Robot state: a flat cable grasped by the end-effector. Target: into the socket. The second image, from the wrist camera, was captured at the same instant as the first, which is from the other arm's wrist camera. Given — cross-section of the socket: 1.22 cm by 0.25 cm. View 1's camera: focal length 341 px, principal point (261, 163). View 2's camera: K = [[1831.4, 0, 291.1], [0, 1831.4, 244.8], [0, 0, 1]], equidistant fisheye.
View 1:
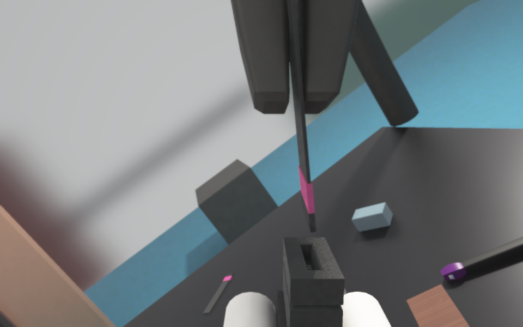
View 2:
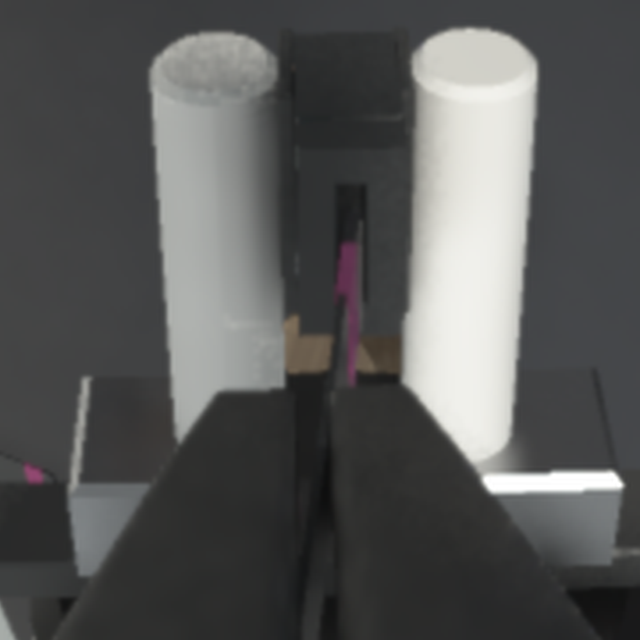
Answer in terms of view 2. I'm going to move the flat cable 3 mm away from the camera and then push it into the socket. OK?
No. Swing the flat cable's back end 8° right and 9° towards the camera, pivoting on its tip. Then make that move, and guide it straight in.

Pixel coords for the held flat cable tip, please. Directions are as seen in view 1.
(308, 219)

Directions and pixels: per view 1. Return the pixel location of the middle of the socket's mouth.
(309, 255)

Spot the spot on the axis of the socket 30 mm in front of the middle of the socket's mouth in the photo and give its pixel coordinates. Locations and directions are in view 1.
(313, 104)

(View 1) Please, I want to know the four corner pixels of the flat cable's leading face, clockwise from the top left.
(302, 207), (307, 207), (316, 231), (310, 232)

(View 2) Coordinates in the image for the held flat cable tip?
(355, 261)

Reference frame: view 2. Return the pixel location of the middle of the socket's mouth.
(351, 245)

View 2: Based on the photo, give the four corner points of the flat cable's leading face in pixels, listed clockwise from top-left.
(347, 210), (361, 211), (362, 309), (349, 308)

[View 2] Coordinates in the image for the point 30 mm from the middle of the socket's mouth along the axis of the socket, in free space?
(366, 462)

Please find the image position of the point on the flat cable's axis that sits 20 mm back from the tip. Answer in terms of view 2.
(331, 436)

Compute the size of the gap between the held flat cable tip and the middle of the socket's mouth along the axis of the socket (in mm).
7

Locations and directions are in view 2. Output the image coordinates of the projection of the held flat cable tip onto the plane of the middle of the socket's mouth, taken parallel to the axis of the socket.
(352, 219)

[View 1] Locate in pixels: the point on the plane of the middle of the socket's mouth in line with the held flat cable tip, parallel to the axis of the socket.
(308, 249)
